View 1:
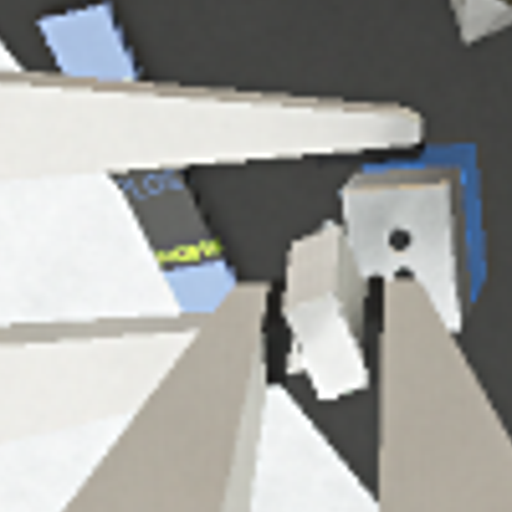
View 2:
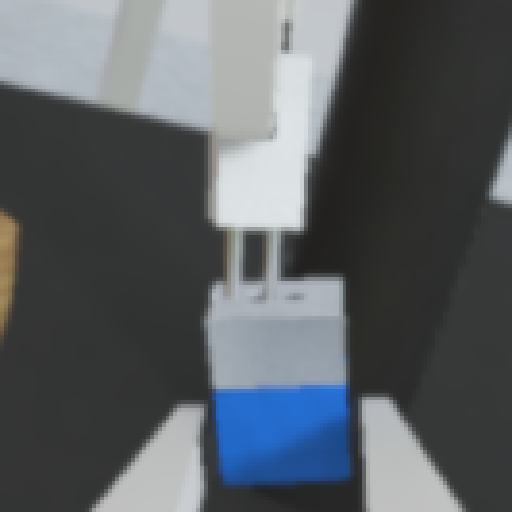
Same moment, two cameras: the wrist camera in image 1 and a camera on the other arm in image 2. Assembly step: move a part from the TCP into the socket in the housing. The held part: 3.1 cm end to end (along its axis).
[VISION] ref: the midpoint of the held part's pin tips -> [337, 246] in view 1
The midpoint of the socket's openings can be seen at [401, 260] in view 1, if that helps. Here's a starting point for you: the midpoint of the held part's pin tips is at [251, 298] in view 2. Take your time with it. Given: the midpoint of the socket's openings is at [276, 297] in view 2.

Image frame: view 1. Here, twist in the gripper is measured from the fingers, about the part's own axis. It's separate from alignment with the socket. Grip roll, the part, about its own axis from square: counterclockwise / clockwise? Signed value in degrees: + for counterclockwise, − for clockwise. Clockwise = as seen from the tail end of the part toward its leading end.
20
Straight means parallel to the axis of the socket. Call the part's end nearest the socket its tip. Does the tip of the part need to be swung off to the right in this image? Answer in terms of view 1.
Yes.
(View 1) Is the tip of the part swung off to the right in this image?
No.
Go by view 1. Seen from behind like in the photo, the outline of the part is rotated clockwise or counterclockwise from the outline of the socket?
counterclockwise
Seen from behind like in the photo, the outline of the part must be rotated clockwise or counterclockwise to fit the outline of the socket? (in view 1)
clockwise
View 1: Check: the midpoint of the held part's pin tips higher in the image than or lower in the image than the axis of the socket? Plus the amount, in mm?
2 mm higher
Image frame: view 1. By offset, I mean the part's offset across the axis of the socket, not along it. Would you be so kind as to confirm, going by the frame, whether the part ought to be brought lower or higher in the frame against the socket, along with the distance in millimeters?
Lower, 2 mm
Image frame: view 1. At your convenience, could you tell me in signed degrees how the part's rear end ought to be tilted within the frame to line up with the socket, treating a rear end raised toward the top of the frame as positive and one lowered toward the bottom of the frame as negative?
+6°
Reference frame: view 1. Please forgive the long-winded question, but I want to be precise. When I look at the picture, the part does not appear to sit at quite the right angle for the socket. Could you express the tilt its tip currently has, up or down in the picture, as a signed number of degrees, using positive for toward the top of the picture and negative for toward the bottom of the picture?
+6°
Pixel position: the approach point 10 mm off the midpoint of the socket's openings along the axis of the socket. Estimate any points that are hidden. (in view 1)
[387, 282]
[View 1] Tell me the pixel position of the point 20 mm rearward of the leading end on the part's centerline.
[331, 308]
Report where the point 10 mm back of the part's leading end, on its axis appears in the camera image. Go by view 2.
[254, 222]
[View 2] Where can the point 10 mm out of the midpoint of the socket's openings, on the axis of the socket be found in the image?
[270, 227]
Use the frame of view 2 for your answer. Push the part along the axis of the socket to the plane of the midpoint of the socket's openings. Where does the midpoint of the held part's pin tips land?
[252, 317]
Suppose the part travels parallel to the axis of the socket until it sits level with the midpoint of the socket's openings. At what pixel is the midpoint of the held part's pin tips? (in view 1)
[341, 241]
